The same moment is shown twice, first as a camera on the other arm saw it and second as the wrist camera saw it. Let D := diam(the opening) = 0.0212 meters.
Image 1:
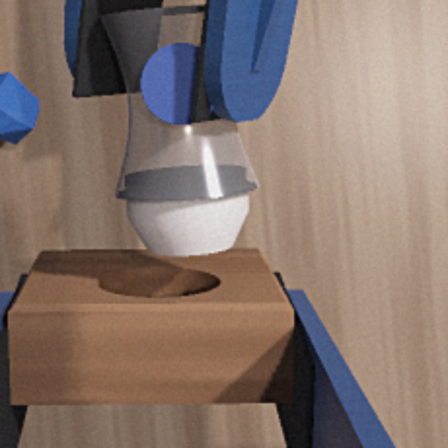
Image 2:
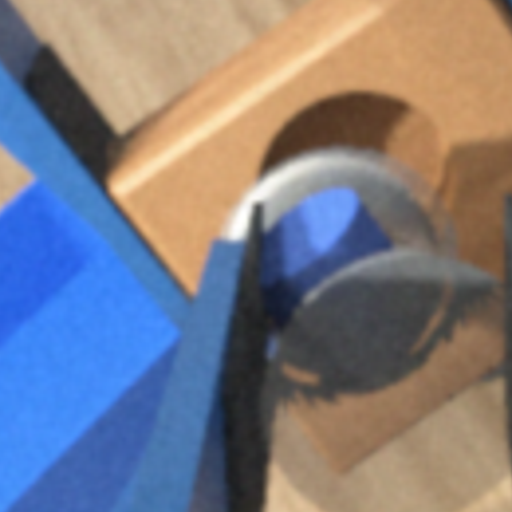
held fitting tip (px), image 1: [190, 247]
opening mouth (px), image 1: [158, 281]
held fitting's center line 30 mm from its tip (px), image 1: [177, 67]
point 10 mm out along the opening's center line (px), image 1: [157, 223]
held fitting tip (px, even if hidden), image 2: [318, 233]
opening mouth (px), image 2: [356, 187]
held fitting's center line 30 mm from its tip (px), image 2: [383, 350]
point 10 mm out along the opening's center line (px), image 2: [371, 221]
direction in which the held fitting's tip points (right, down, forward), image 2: [-0.22, -0.25, 0.94]
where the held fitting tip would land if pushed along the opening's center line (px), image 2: [311, 213]
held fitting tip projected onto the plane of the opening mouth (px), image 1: [190, 282]

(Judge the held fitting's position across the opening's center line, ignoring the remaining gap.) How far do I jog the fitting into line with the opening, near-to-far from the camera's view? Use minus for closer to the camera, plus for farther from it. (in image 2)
-1 mm

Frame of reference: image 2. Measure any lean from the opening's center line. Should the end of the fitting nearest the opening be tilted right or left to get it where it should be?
right

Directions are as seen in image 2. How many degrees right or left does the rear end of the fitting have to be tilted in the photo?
4° left.

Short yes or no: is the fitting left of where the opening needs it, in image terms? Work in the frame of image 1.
No

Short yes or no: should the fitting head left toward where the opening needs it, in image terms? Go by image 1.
Yes
